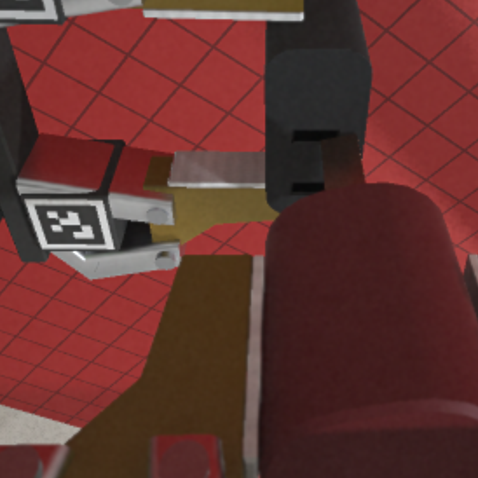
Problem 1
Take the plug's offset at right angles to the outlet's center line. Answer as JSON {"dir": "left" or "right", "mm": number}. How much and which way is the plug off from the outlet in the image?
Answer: {"dir": "right", "mm": 6}

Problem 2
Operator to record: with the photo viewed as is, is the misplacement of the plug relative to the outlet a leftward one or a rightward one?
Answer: Rightward

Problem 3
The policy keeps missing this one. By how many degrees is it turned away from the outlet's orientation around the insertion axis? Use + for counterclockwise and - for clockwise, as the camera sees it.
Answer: 14°

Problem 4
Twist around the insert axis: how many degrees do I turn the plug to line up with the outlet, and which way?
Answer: 14°, clockwise

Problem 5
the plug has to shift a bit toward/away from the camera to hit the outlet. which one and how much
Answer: toward, 1 mm

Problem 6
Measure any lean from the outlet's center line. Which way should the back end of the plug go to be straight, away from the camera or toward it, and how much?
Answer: Away from the camera, 6 degrees.

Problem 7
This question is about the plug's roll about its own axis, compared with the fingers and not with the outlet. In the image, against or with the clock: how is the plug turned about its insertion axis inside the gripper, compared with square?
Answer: against the clock
